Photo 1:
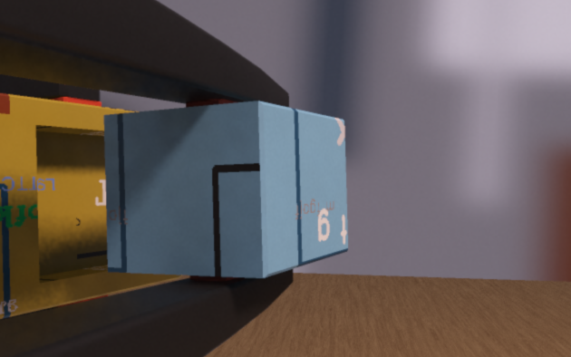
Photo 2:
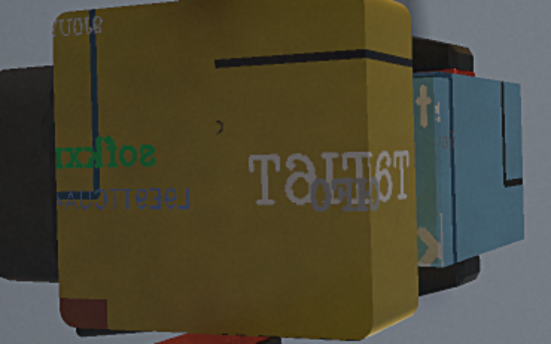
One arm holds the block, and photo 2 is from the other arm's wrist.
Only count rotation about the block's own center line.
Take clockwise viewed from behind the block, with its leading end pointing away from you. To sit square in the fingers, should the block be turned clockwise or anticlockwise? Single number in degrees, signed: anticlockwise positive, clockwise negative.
0

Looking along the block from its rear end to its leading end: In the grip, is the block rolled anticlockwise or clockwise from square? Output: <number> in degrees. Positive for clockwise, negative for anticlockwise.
0
